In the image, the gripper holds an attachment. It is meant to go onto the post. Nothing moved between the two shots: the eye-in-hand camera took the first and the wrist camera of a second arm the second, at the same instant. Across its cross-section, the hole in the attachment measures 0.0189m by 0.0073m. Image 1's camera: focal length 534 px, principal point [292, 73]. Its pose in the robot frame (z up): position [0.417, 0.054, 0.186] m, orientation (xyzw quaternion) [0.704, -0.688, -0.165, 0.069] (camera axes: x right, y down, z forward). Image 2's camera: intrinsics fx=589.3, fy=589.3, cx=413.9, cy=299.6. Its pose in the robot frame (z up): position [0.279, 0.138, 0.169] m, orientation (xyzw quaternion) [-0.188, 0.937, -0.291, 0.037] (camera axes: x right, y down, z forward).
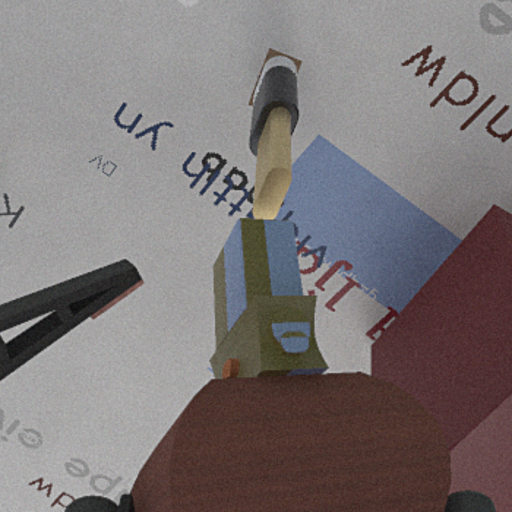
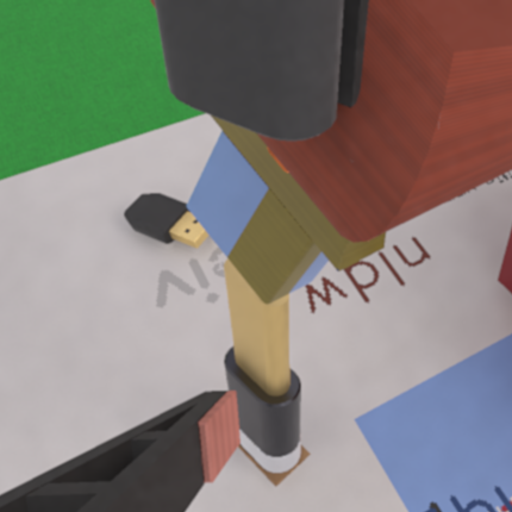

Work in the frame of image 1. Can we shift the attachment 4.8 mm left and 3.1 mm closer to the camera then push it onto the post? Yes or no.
No. That move goes the wrong way. Swing the attachment's rear end 8° left and 23° closer to the camera, pivoting on its leading end. Roll it 2° clockwise, as seen from its rear end. Shift the attachment 4.8 mm right and 3.1 mm closer to the camera. Then guide it straight on.
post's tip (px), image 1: [272, 195]
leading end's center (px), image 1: [251, 244]
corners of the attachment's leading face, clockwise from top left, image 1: [238, 217], [293, 220], [261, 267], [212, 266]
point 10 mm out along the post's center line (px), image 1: [271, 218]
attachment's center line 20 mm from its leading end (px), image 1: [258, 328]
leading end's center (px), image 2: [251, 244]
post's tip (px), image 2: [256, 279]
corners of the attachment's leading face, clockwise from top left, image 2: [183, 205], [238, 188], [313, 281], [265, 306]
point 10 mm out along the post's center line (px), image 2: [253, 248]
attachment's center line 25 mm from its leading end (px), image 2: [305, 159]
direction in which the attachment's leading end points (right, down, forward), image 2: [-0.55, 0.52, 0.65]
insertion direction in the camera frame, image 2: [-0.15, 0.65, 0.74]
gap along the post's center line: 16.5 mm
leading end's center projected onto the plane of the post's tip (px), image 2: [255, 299]
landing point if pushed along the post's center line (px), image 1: [254, 203]
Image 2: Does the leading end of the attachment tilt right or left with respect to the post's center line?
left
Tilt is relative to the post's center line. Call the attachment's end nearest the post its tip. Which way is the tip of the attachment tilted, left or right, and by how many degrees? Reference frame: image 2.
Left, 23 degrees
